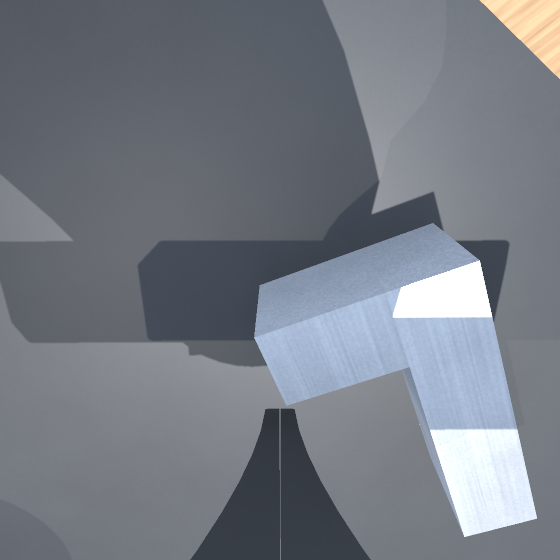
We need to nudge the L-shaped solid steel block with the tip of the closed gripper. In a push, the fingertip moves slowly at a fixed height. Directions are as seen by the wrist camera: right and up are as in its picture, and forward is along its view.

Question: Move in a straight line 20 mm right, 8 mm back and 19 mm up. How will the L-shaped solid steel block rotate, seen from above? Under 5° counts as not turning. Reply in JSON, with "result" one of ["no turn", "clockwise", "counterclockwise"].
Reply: {"result": "clockwise"}

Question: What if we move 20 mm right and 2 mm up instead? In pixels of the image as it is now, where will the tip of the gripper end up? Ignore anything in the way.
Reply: (349, 408)
